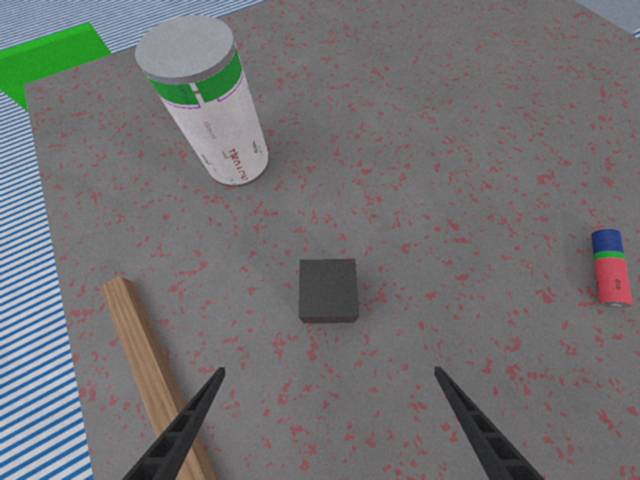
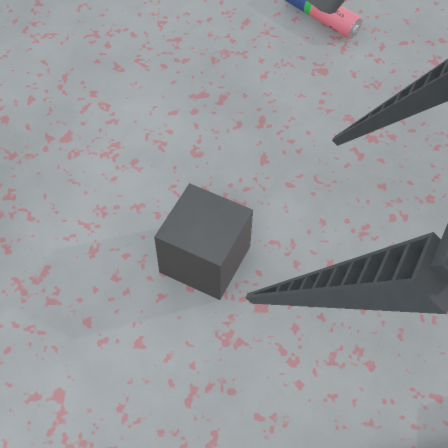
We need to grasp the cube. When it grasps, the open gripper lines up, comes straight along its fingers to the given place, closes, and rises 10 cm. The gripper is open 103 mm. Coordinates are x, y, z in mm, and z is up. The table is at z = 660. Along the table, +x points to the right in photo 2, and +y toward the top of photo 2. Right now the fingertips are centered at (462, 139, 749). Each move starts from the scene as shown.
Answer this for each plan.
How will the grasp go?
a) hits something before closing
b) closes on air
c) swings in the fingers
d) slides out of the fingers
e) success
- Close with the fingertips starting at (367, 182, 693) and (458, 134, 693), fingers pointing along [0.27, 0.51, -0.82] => e
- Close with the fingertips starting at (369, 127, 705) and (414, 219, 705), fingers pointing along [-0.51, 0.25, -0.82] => b
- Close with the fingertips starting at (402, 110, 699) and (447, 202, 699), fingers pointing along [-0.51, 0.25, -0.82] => e
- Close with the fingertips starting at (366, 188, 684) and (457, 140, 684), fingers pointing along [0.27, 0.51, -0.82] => e
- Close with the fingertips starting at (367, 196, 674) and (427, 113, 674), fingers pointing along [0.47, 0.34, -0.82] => d
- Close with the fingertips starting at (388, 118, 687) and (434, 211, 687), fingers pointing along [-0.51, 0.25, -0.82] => e
